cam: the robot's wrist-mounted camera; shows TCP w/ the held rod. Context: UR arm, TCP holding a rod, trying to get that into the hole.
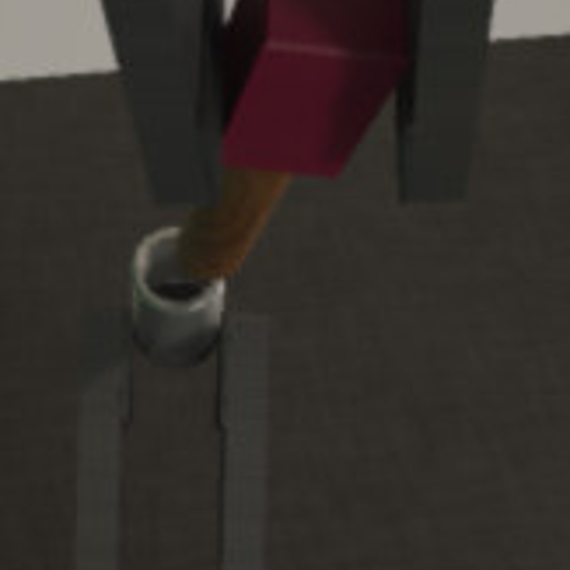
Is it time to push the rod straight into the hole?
No. Swing the rod's rear end 8° left and 4° away from the camera, pivoting on its tip. Shift the rod 4.2 mm left. Then push it straight in.
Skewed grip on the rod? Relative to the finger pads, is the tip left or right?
left
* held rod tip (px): [210, 246]
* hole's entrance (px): [178, 268]
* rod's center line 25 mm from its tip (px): [245, 175]
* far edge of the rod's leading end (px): [212, 213]
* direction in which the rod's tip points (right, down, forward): [-0.24, 0.43, 0.87]
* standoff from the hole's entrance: 6.9 mm
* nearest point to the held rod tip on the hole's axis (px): [178, 247]
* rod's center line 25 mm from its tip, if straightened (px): [217, 160]
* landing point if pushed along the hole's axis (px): [208, 267]
